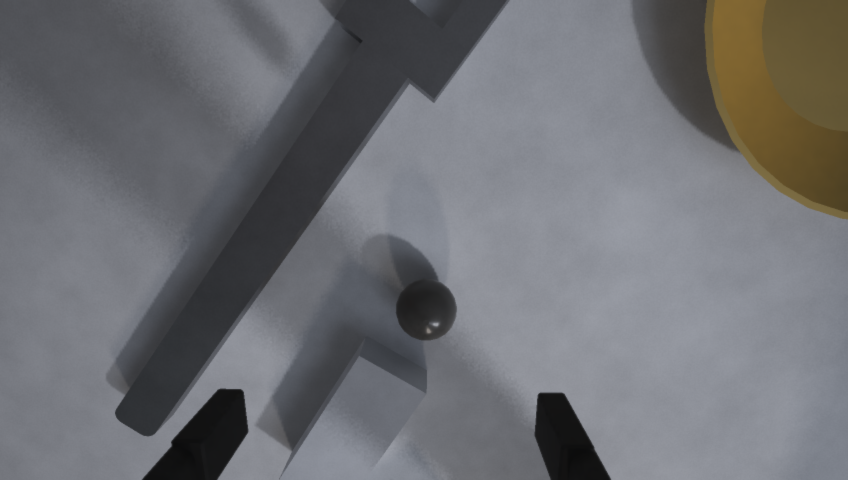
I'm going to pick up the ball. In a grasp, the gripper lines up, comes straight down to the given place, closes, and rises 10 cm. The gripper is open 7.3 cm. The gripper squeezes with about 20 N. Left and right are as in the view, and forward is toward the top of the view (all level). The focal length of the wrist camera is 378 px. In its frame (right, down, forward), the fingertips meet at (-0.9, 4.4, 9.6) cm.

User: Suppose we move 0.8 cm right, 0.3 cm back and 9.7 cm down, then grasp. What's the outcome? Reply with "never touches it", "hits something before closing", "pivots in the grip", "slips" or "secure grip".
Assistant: secure grip

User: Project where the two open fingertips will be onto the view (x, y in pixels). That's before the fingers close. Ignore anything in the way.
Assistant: (354, 290) and (498, 291)

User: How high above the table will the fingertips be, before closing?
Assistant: 0.7 cm

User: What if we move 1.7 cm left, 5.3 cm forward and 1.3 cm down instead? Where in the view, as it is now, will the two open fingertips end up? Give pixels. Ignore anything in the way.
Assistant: (185, 198) and (468, 199)

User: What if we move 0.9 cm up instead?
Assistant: (229, 435) and (545, 440)

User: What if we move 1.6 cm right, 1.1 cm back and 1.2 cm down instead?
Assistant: (326, 417) and (579, 420)

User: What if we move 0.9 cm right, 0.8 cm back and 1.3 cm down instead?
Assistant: (303, 404) and (553, 407)
